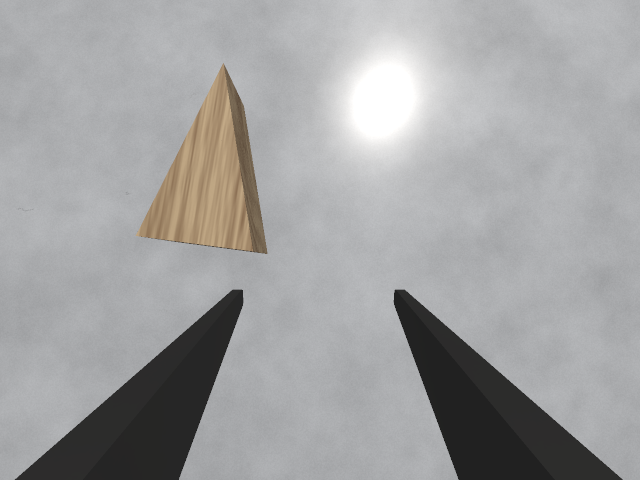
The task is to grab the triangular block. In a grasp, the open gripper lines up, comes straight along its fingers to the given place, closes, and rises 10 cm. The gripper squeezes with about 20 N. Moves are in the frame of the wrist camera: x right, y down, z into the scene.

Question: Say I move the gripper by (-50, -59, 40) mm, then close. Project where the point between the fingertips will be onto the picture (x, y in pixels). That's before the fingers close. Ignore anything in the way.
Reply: (228, 175)

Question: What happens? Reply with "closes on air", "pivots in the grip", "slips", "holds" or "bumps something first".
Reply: holds
